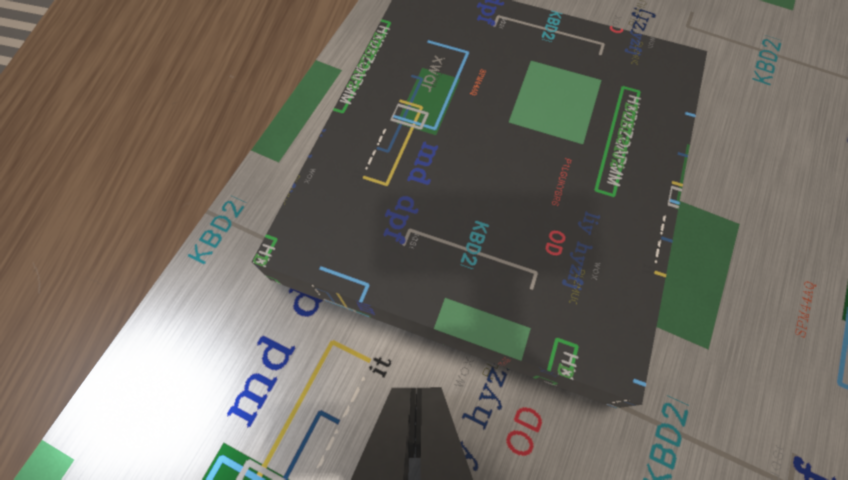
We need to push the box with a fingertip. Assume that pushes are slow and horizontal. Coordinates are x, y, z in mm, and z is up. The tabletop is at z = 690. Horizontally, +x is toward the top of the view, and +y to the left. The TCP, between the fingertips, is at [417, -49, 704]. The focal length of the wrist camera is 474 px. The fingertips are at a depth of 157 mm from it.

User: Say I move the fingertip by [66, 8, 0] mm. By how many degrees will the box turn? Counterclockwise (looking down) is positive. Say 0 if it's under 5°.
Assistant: -16
